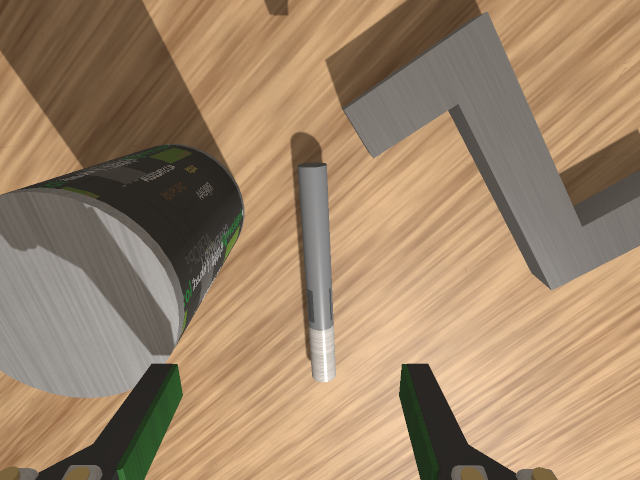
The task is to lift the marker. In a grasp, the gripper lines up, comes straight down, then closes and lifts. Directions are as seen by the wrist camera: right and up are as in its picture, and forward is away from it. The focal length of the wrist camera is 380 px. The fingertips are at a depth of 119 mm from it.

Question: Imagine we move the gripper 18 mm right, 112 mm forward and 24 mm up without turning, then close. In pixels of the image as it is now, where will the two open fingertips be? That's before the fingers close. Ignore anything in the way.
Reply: (276, 273) and (390, 273)

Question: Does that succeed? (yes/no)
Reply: yes

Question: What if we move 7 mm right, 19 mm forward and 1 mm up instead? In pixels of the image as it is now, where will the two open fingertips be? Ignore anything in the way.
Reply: (218, 356) and (407, 356)

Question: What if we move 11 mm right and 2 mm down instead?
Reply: (216, 386) and (435, 386)

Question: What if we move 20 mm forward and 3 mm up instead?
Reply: (201, 351) and (389, 351)

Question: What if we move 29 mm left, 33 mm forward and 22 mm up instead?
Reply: (139, 295) and (311, 295)
